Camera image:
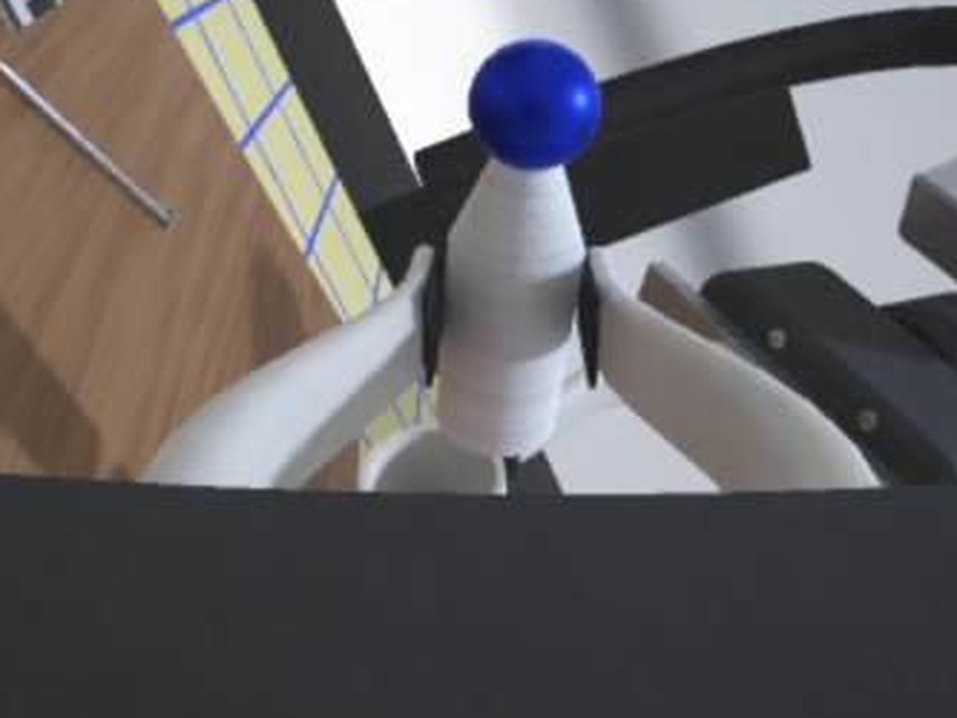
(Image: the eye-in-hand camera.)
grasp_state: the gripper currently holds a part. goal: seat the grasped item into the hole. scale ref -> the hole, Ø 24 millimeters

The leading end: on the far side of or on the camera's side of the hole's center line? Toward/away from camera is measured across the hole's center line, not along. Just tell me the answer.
far side
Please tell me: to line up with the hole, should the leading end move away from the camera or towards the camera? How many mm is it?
towards, 3.3 mm
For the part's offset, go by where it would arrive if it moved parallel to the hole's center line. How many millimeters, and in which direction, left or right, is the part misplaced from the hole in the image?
11.8 mm, right
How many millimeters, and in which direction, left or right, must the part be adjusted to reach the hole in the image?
11.8 mm, left
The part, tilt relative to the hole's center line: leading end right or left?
left
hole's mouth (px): [432, 475]
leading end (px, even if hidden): [494, 416]
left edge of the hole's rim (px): [367, 477]
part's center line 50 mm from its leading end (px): [526, 170]
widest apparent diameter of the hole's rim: 129 px
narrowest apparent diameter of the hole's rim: 95 px
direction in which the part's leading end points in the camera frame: [-0.08, 0.80, 0.59]
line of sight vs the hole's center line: 42.1°
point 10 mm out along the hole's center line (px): [429, 437]
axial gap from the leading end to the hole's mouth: 11.3 mm
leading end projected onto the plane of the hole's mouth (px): [495, 459]
